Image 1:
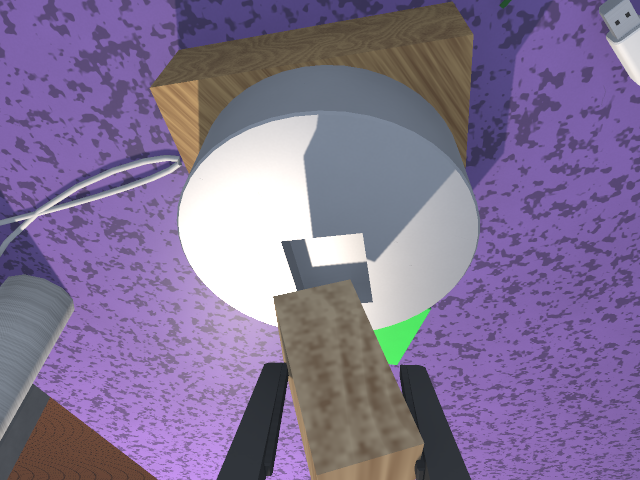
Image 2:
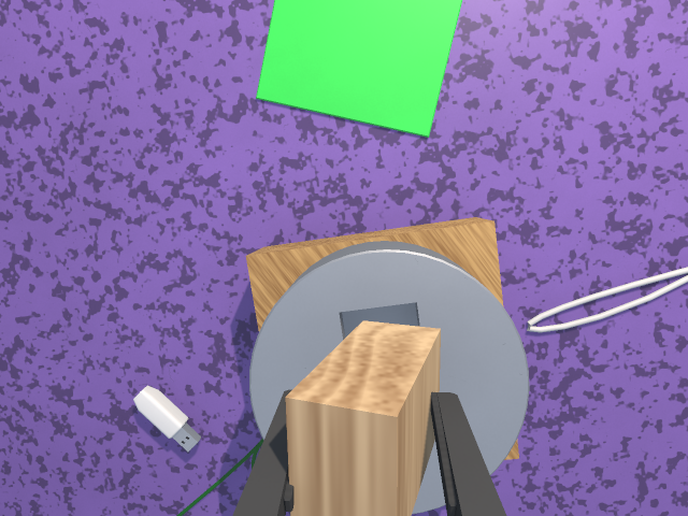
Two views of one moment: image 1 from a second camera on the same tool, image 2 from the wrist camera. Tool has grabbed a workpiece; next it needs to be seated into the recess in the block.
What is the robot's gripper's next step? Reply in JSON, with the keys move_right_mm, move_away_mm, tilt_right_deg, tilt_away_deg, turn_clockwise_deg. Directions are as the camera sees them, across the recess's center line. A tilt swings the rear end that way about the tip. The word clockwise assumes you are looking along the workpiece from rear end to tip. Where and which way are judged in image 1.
{"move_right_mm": 4.5, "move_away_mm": -1.8, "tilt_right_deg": -17, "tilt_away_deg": 5, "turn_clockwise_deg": -8}
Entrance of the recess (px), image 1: [329, 273]
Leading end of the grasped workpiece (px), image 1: [314, 322]
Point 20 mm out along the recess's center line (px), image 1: [328, 317]
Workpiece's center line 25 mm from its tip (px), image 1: [335, 385]
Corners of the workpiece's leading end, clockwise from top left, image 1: [272, 296], [350, 279], [350, 344], [283, 360]
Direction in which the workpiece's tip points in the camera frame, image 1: [-0.25, -0.61, 0.75]
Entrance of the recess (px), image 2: [384, 356]
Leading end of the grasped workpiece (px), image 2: [400, 374]
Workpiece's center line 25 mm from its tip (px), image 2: [378, 411]
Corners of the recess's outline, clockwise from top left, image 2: [338, 312], [416, 302], [429, 400], [353, 408]
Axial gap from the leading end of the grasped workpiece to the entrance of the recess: 21.2 mm
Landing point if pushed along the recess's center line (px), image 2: [396, 352]
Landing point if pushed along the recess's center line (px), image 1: [317, 276]
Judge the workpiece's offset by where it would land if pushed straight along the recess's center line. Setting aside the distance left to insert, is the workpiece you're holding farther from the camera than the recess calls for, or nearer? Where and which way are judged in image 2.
Nearer
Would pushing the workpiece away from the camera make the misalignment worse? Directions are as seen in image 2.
No
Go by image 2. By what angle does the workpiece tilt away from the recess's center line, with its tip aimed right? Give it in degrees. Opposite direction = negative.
+18
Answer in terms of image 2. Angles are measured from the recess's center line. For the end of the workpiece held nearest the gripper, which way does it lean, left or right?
left
